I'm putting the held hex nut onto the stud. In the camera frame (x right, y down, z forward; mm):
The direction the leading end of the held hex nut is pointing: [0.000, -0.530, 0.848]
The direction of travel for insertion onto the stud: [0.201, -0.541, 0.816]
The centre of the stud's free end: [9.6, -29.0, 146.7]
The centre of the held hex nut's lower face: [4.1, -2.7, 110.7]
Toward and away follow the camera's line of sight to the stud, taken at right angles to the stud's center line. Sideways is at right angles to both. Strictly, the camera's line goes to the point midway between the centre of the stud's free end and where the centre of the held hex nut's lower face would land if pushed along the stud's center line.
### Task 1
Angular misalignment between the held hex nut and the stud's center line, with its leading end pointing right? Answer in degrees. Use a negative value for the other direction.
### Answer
-10.7
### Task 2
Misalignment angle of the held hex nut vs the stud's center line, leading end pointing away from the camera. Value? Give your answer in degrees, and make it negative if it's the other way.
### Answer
4.8
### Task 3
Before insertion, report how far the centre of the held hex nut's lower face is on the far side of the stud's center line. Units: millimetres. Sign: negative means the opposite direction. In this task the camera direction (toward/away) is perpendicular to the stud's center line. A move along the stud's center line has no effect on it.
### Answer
1
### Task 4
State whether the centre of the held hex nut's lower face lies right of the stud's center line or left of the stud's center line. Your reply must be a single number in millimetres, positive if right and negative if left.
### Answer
4
